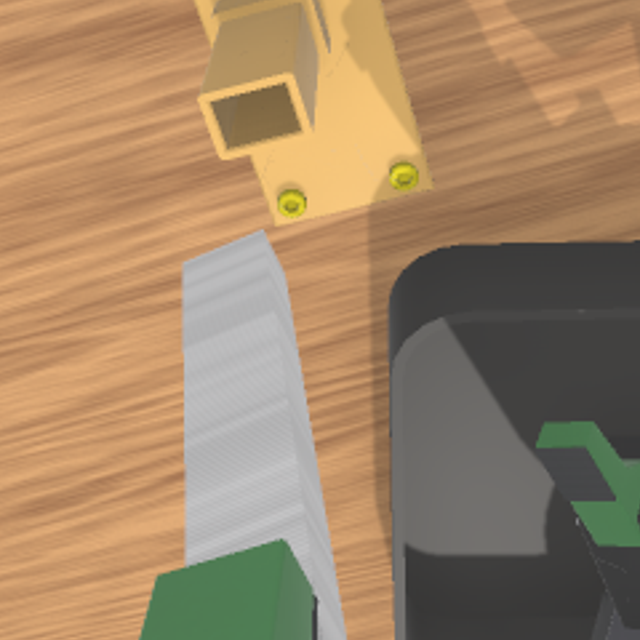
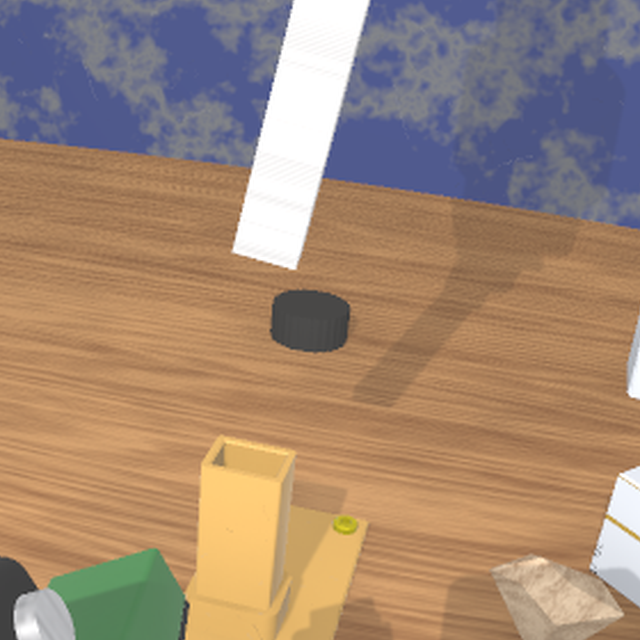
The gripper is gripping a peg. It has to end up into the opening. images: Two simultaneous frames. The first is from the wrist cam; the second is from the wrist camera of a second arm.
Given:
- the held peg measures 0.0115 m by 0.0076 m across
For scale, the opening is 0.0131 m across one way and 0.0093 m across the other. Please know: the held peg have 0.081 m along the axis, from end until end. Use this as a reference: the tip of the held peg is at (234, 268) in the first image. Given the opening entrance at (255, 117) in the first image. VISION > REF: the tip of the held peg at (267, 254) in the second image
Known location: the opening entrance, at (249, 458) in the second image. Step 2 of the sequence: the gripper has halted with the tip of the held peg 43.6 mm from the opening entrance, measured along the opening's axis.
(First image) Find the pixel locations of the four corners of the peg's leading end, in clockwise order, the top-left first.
(182, 262), (262, 229), (285, 274), (206, 307)
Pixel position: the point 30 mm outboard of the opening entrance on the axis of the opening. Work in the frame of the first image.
(238, 210)
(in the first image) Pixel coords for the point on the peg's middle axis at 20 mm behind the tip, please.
(242, 357)
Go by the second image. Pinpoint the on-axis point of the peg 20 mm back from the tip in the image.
(294, 149)
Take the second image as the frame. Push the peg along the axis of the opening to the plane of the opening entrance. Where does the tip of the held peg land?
(249, 461)
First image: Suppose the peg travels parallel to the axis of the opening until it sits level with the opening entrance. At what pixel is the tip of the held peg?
(259, 122)
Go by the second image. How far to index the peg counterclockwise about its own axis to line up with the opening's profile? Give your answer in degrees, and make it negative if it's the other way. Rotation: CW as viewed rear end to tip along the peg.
-5.4
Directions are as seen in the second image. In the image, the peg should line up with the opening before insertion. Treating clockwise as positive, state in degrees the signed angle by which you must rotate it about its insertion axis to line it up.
+5.4°
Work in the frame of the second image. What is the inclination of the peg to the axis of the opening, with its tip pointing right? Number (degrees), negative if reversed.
-8.7
